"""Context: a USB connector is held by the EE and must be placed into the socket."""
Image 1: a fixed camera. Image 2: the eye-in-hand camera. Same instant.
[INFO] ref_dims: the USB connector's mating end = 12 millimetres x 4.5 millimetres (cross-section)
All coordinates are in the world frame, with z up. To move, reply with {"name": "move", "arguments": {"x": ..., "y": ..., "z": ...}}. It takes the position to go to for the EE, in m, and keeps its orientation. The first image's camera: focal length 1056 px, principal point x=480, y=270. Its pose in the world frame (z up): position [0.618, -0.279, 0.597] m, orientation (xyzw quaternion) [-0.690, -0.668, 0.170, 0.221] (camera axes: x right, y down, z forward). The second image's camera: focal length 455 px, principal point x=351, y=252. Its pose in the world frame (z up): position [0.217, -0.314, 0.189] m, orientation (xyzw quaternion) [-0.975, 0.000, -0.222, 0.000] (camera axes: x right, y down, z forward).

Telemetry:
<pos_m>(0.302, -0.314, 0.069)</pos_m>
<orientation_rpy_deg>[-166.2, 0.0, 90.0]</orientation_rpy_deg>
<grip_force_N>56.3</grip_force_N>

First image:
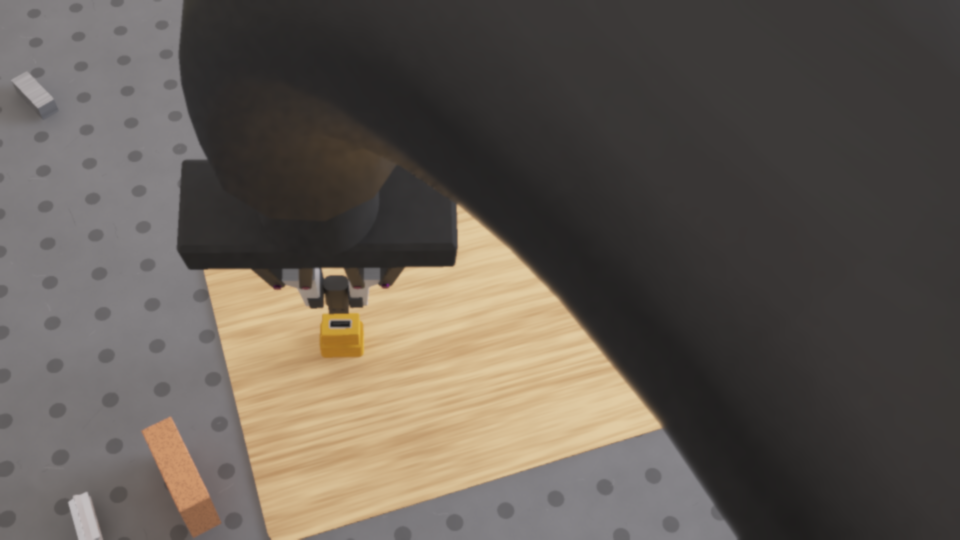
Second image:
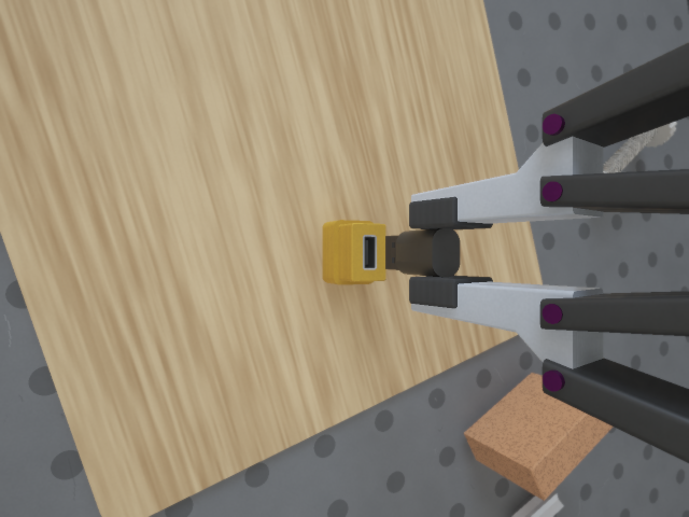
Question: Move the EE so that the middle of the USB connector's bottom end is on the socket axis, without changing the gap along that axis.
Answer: {"name": "move", "arguments": {"x": 0.302, "y": -0.314, "z": 0.069}}
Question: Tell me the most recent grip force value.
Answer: 56.3 N
